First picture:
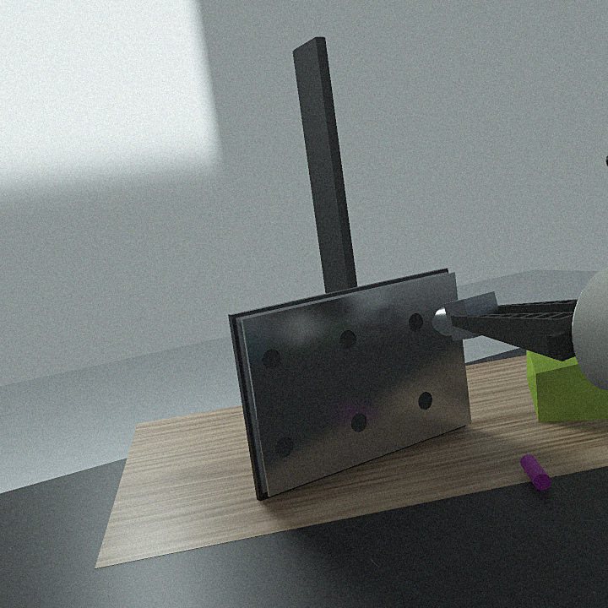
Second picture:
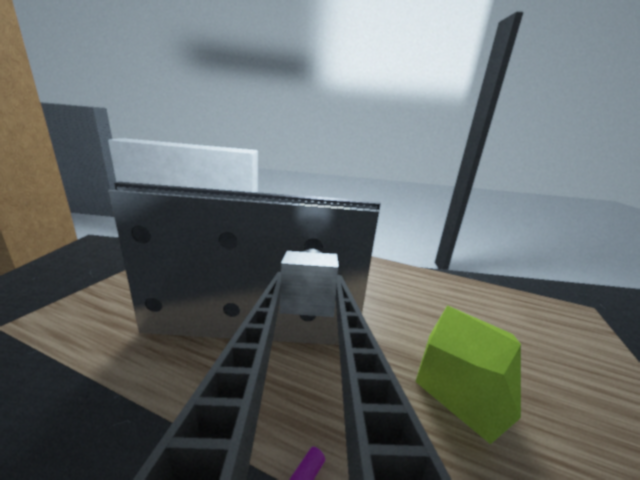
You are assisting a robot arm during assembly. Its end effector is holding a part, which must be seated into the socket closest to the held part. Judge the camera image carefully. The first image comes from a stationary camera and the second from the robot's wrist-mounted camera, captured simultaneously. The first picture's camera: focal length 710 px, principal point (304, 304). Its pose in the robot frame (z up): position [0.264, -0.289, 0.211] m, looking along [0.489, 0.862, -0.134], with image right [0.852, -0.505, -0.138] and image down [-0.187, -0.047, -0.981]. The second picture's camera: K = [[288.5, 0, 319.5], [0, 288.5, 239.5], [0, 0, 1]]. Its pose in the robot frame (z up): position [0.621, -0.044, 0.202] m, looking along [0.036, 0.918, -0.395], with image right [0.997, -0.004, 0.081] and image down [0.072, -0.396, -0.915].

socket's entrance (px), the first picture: (415, 322)
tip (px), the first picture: (438, 322)
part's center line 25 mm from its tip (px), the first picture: (458, 319)
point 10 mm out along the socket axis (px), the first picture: (423, 323)
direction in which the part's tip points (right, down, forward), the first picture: [-0.44, 0.14, 0.89]
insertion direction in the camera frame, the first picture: [-0.50, -0.05, 0.86]
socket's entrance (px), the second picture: (313, 247)
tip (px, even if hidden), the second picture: (312, 261)
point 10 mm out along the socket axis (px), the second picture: (313, 252)
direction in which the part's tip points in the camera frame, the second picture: [0.02, -0.21, 0.98]
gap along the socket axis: 28.0 mm
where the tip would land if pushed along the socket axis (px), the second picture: (313, 245)
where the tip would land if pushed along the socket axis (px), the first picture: (415, 320)
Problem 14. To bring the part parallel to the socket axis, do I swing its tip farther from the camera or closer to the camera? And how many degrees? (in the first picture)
5° closer
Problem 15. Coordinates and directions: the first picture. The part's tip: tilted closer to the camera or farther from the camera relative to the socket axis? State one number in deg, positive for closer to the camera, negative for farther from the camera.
-5
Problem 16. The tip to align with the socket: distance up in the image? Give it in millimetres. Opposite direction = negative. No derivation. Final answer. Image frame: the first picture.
-1.6
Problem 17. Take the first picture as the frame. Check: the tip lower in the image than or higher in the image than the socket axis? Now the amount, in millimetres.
1.6 mm higher
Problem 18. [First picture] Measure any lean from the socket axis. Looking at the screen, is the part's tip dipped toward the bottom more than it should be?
Yes
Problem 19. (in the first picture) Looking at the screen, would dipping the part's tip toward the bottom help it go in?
No
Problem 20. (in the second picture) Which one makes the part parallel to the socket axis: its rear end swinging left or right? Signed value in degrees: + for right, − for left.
2
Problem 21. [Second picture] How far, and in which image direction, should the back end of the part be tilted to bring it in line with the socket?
2° to the right
